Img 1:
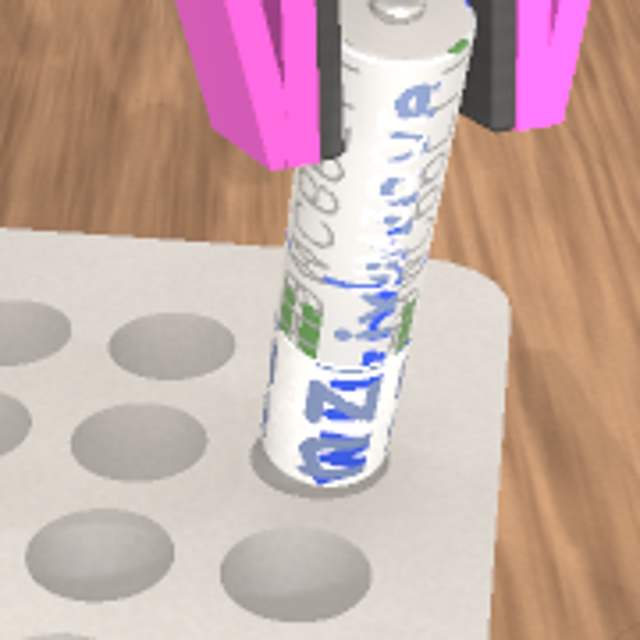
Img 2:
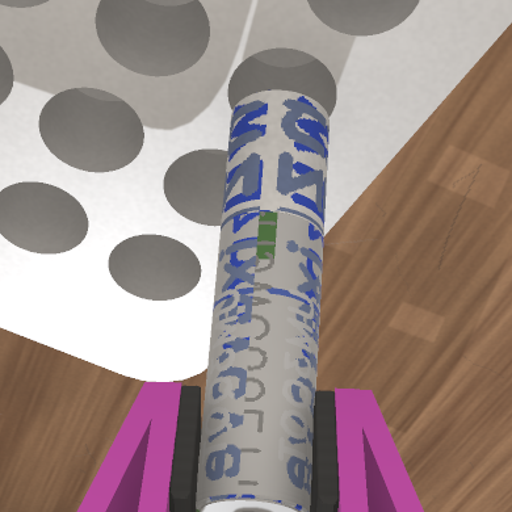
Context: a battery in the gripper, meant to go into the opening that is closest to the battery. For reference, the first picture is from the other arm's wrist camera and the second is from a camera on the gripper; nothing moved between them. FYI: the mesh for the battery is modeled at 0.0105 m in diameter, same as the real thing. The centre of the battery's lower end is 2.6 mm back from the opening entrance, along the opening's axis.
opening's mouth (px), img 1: (319, 457)
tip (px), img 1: (324, 439)
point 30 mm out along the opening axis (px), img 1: (327, 132)
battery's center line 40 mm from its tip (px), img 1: (388, 58)
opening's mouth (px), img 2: (282, 95)
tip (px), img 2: (280, 118)
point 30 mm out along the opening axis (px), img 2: (272, 297)
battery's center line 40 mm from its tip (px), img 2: (254, 474)
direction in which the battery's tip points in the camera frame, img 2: [0.06, -0.91, 0.40]
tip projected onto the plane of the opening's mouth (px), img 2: (281, 103)
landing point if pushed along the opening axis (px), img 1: (323, 464)

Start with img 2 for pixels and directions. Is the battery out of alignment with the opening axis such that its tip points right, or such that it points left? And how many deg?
right, 1°

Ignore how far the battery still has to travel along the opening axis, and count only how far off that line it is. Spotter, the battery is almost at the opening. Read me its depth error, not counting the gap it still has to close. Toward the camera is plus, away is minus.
-1.1 mm

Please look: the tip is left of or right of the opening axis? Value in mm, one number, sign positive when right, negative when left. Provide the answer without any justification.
-0.1

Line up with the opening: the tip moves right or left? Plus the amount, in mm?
right, 0.1 mm

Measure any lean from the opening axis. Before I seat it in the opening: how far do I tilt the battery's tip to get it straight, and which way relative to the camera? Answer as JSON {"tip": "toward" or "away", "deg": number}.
{"tip": "away", "deg": 16}

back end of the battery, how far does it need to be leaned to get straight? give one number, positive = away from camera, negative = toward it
-16°

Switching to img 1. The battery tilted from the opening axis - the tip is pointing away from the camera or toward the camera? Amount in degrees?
away, 15°
